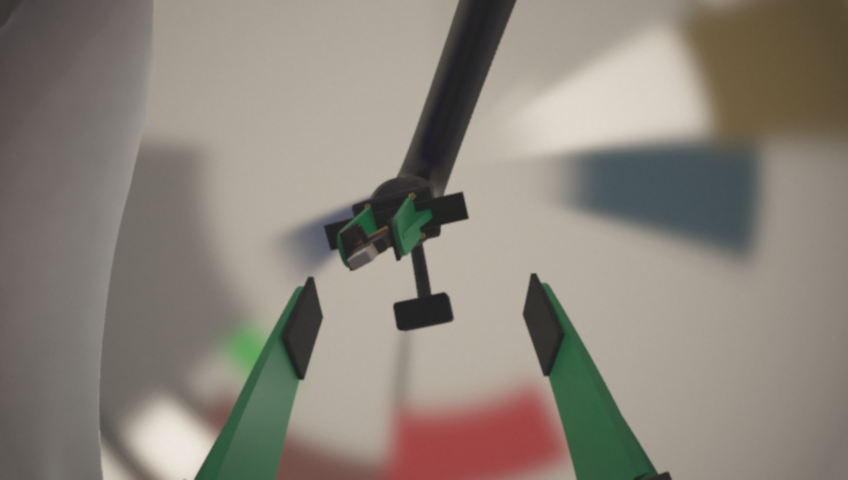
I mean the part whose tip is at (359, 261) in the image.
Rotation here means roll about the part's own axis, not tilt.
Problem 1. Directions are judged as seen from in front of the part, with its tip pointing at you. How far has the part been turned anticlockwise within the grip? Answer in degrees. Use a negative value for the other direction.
15
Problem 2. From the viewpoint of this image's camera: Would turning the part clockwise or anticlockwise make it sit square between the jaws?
Clockwise
